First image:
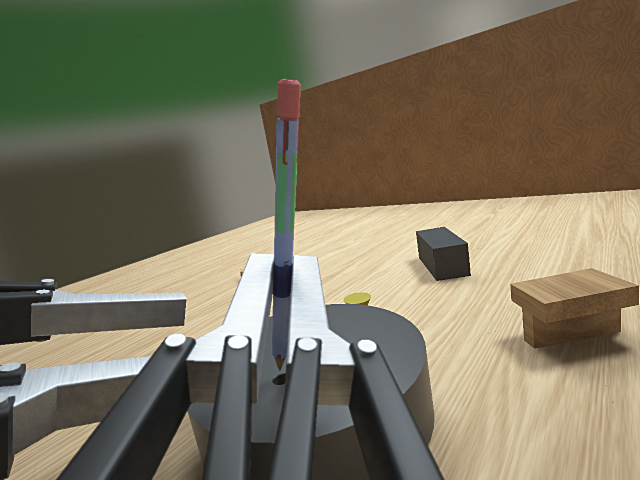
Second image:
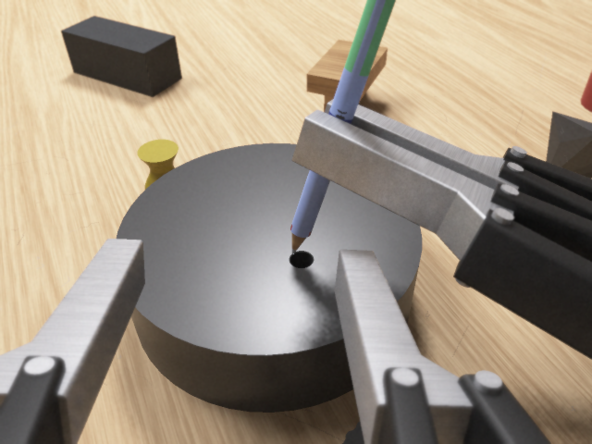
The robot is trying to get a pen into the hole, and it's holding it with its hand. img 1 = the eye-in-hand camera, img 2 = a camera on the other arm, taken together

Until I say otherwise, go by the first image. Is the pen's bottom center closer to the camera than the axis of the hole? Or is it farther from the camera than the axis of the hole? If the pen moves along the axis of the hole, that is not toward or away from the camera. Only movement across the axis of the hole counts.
farther
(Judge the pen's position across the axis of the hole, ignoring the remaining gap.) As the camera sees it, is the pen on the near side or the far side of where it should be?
the far side
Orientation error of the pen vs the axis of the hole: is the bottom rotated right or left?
left
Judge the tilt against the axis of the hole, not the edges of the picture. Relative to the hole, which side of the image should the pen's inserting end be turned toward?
Right
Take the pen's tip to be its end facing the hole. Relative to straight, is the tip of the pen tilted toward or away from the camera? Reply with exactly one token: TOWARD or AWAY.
AWAY
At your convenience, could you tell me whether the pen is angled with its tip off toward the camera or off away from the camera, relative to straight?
Away
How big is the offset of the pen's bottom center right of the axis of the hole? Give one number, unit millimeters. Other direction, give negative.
-0.2
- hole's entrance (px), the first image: (282, 378)
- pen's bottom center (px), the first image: (279, 370)
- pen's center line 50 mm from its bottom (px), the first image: (283, 267)
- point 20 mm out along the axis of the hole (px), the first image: (272, 335)
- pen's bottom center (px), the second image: (292, 253)
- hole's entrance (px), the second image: (301, 259)
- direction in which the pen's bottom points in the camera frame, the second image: [-0.27, 0.79, 0.54]
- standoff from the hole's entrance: 2.3 mm
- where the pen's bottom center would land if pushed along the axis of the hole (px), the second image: (292, 258)
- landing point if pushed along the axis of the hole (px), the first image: (280, 375)
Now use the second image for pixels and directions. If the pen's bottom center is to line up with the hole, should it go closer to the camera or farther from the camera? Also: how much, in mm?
closer, 0.6 mm
